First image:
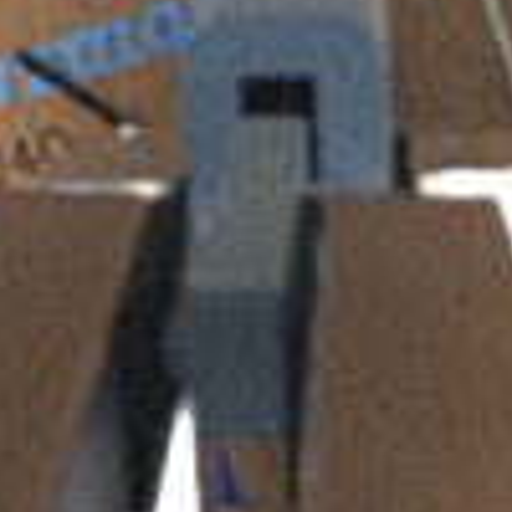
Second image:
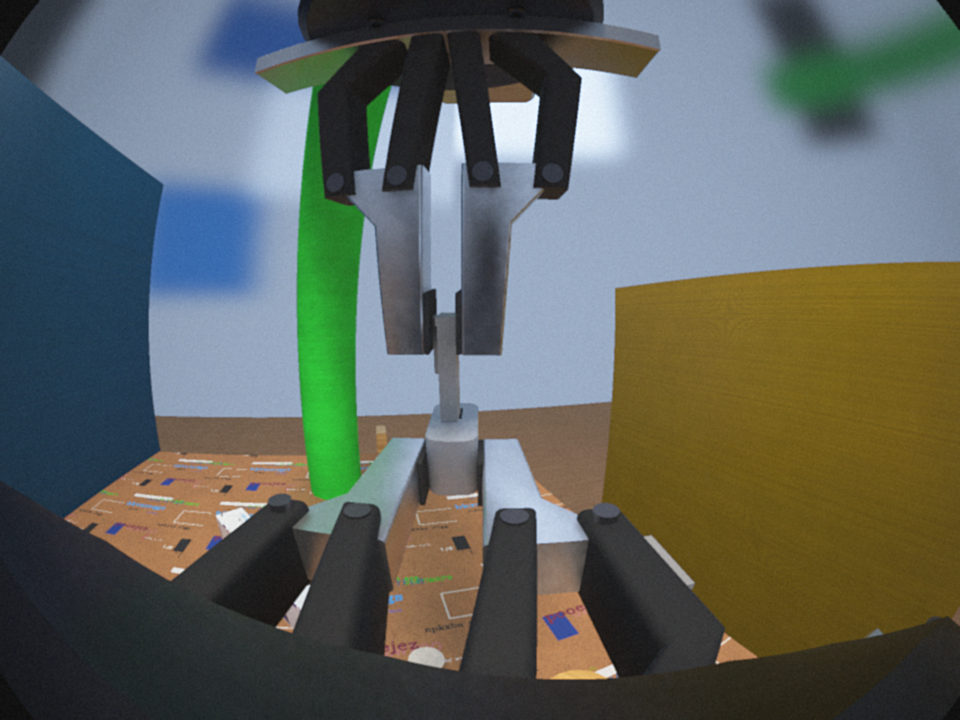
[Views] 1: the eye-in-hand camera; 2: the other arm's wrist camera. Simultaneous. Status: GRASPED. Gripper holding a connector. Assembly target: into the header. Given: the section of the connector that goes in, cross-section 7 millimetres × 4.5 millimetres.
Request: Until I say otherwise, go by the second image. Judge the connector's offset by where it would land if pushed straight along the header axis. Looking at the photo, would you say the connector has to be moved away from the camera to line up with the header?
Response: Yes

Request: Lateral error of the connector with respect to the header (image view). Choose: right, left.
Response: Left
